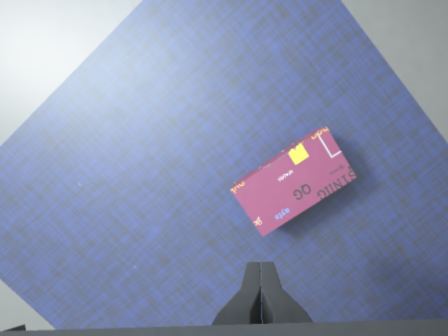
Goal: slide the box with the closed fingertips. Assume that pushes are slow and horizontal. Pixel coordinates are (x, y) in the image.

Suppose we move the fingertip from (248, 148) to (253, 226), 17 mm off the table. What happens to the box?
It slides, and turns counterclockwise by about 45° (seen from above).
